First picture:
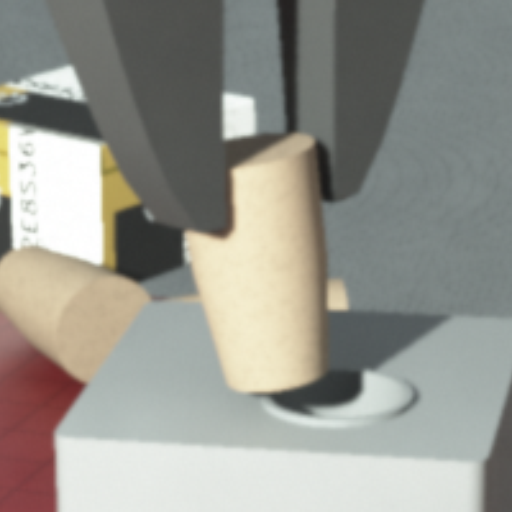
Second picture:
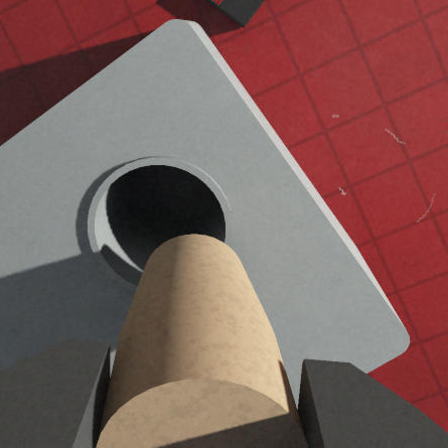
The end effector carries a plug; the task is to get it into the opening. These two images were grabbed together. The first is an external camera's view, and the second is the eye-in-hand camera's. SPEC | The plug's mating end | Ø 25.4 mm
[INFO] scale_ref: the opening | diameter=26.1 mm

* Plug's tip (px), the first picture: (277, 374)
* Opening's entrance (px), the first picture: (337, 393)
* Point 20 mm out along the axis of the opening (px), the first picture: (337, 293)
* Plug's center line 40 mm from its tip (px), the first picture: (246, 171)
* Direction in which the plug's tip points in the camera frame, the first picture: [0.14, 0.94, 0.30]
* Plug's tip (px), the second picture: (193, 279)
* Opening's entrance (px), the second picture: (159, 229)
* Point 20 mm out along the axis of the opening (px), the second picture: (146, 269)
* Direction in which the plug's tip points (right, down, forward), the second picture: [0.03, -0.32, 0.95]
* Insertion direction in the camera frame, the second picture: [0.10, -0.20, 0.98]
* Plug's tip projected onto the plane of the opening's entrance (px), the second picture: (194, 272)
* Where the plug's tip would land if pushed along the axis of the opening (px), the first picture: (278, 390)

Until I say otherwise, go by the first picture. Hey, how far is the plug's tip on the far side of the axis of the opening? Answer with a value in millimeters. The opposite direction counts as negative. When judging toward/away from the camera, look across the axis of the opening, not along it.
+1.5

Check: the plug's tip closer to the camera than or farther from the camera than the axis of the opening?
Farther

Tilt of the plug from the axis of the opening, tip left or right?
Right

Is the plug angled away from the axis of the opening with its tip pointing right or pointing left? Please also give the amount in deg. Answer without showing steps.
Right, 8 deg

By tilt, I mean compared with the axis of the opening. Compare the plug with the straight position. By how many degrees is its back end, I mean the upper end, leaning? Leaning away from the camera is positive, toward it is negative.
+3°

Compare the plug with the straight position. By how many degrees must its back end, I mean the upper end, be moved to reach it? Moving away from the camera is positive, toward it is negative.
-3°

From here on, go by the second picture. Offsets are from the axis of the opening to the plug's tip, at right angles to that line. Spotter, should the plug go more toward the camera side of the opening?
Yes
